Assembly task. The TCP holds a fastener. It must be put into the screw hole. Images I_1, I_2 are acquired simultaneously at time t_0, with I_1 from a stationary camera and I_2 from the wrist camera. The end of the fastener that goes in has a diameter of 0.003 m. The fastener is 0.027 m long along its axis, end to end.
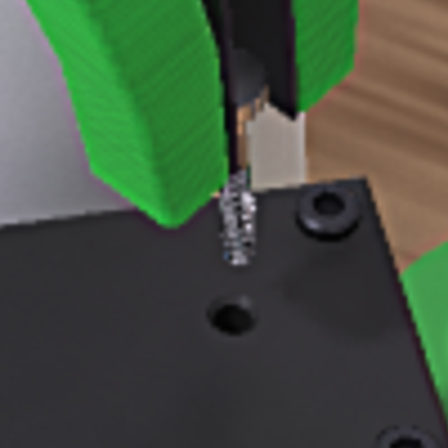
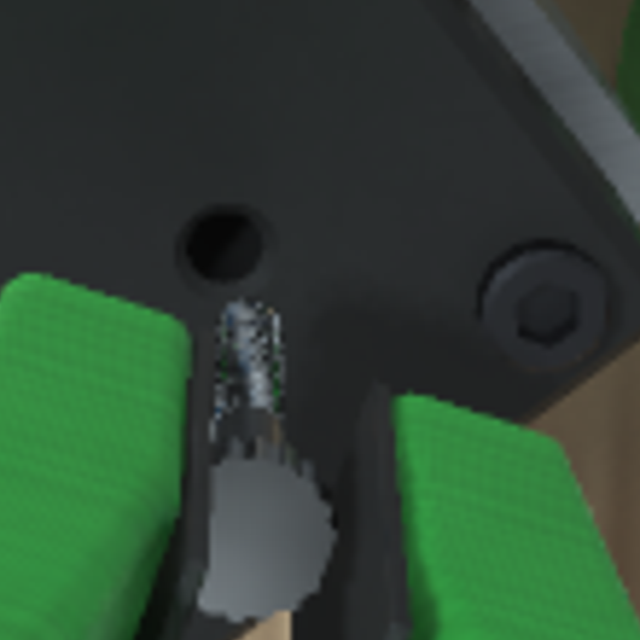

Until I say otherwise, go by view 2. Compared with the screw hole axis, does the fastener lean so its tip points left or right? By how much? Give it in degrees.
Right, 6°
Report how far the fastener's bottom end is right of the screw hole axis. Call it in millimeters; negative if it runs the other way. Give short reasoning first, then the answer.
Tip at (248, 328), screw hole at (226, 252)
Gap along the axis ≈ 9.5 mm
Pushed straight in, it lands at (223, 256)
Its miss has a component of 4.6 px left
Scale that way ≈ 20.76 px/mm
Offset = 4.6 / 20.76 = 0.2 mm
=> -0.2
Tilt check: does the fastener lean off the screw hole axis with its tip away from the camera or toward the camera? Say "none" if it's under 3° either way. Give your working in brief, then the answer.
Tip at (248, 328)
20 mm back along its center line: (247, 480)
If it were straight, that would be at (310, 502)
The difference has a component of 39.5 px toward the camera
At about 21.77 px/mm, that's 39.5 / 21.77 = 1.8 mm
Its back end leans asin(1.8 / 20) = 5° that way, so its tip points away from the camera
=> Away
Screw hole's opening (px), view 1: (233, 314)
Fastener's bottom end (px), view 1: (239, 252)
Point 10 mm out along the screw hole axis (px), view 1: (239, 247)
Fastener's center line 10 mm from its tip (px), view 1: (235, 190)
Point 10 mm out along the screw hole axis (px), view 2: (253, 328)
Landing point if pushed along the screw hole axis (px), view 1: (234, 316)
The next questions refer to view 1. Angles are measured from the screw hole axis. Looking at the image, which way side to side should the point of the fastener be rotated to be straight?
Left
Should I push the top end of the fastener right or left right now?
Right
